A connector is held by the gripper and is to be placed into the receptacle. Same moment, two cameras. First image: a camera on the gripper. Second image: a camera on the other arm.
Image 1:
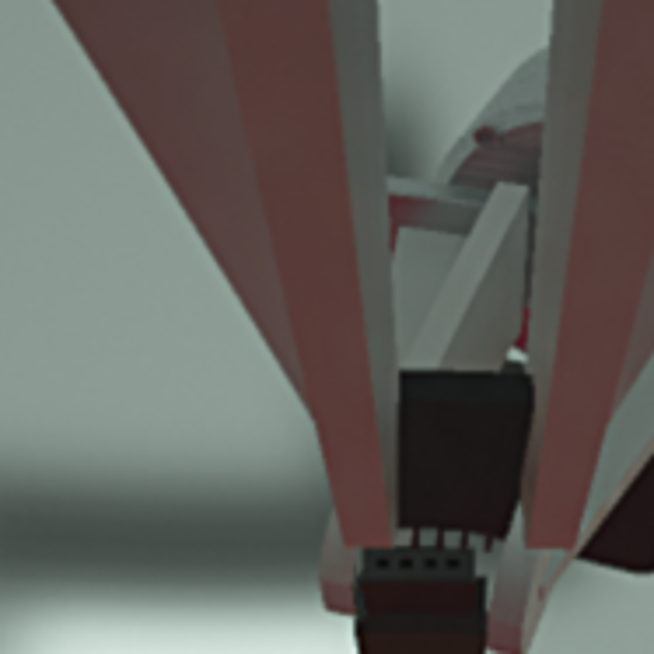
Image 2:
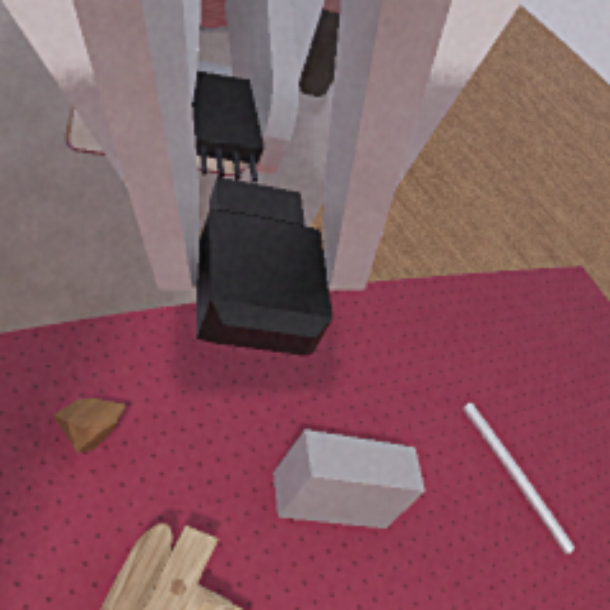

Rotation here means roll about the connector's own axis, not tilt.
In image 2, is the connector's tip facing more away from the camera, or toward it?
Toward
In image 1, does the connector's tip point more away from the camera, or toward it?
Away
